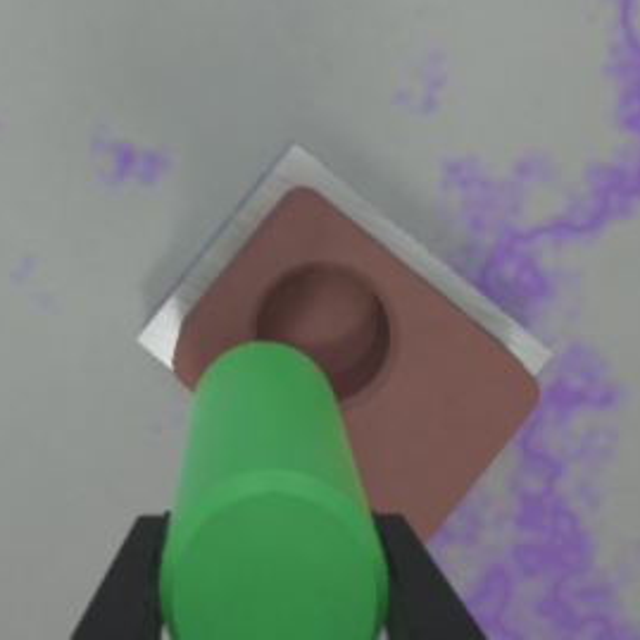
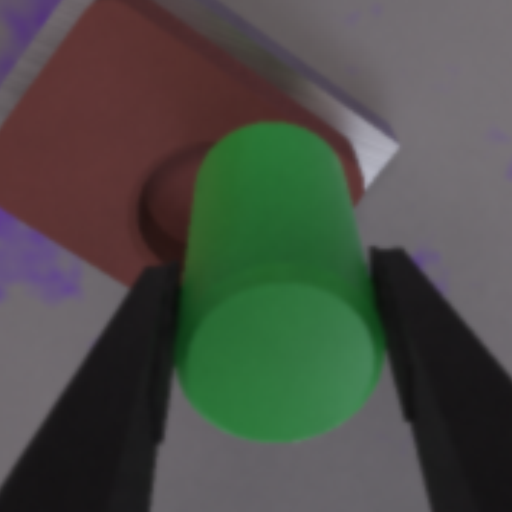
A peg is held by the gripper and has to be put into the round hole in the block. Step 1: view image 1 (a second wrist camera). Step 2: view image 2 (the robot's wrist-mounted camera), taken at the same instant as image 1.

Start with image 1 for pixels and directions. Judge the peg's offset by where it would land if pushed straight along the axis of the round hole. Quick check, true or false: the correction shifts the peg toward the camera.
True

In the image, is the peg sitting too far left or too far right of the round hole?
Left

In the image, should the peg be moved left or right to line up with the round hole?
Right

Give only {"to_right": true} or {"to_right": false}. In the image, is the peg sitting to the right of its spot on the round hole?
{"to_right": false}

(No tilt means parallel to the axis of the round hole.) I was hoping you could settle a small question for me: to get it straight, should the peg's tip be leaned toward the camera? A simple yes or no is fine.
Yes

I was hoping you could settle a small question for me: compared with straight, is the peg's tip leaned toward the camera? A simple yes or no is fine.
No

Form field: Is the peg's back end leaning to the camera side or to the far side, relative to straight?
The back end leans 3° to the camera side.
